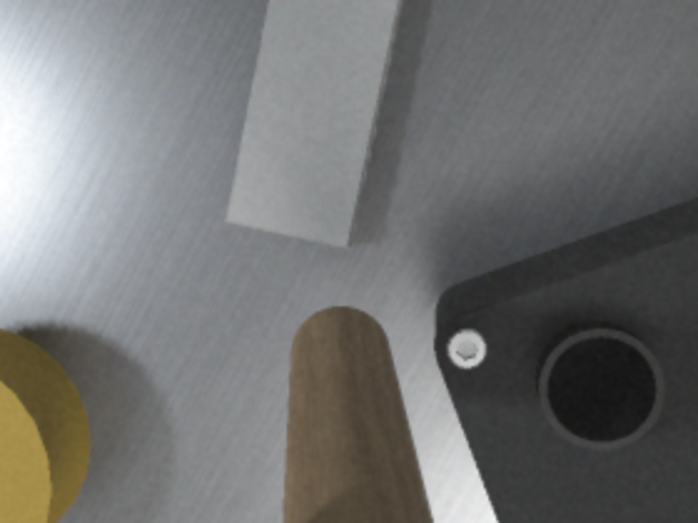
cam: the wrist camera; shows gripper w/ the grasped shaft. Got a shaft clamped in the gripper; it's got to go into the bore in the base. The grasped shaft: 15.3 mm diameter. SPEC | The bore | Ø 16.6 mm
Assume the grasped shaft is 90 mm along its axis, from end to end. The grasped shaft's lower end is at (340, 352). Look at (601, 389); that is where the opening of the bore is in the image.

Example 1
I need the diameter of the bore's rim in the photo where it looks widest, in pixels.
109 px
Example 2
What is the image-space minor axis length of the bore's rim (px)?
105 px
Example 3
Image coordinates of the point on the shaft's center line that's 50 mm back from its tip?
(354, 490)
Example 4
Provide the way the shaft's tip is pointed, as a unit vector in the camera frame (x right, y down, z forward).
[-0.03, -0.15, 0.99]
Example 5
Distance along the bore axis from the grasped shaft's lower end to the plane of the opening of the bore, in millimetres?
3.4 mm
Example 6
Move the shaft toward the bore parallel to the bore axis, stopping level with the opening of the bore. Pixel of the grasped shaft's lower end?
(342, 347)
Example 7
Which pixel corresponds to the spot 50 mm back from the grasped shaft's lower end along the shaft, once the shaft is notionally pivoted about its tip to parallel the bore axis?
(298, 455)
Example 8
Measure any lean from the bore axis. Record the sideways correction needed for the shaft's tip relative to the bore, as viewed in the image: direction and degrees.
Right, 7°
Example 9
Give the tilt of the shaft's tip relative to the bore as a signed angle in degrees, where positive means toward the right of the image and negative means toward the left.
-7°
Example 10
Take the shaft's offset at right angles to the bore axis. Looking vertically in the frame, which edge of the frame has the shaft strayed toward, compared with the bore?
The top edge
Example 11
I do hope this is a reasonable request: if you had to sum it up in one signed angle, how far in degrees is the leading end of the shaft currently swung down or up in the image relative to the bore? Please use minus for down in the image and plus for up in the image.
+5°
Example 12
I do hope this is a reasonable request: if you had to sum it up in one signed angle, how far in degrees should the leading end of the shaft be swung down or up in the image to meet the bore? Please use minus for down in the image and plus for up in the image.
-5°
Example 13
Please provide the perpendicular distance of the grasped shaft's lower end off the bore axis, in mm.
40.6 mm
